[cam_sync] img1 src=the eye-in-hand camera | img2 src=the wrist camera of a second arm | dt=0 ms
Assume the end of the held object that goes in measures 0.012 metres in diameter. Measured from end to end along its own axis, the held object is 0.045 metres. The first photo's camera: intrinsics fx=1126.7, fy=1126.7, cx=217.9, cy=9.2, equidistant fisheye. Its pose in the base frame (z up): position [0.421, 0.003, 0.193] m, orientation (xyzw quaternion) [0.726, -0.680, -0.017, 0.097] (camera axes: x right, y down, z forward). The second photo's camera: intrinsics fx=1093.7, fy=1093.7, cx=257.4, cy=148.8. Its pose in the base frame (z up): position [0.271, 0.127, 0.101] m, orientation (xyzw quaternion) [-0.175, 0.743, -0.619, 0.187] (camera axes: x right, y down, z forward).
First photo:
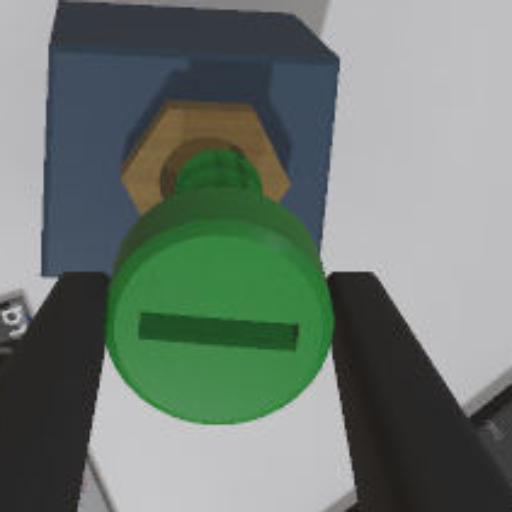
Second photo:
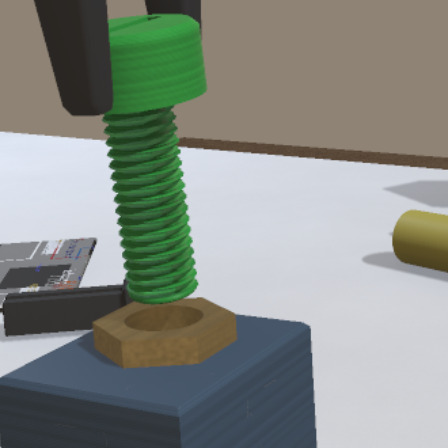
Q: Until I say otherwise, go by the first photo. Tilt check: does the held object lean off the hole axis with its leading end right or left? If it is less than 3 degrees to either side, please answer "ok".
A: Right
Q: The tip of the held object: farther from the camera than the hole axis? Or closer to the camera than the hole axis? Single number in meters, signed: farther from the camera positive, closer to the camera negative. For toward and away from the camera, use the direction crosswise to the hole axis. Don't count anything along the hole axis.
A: 0.000
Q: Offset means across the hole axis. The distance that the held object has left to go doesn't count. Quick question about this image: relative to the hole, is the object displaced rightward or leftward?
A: It's displaced rightward.
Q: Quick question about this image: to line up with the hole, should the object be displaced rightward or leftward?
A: It should be displaced leftward.
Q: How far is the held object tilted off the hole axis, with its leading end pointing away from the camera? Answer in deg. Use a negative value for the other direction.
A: 2
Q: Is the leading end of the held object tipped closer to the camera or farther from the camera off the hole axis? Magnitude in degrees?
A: 2 degrees farther
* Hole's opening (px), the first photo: (206, 182)
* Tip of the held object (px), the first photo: (218, 188)
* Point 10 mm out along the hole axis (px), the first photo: (214, 205)
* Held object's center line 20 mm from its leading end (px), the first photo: (218, 241)
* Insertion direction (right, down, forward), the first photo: [-0.11, -0.16, 0.98]
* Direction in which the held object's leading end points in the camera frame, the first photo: [0.00, -0.16, 0.99]
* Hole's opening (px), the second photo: (163, 317)
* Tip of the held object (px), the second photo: (163, 291)
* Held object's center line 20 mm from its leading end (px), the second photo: (147, 176)
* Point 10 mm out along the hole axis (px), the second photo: (159, 259)
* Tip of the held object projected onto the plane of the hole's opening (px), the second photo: (165, 315)
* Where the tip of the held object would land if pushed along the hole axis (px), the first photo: (215, 178)
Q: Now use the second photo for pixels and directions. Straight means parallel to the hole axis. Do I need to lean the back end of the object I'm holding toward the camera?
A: No.
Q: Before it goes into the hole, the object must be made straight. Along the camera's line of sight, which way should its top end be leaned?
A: Away from the camera
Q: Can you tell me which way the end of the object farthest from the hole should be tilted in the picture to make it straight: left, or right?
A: Right
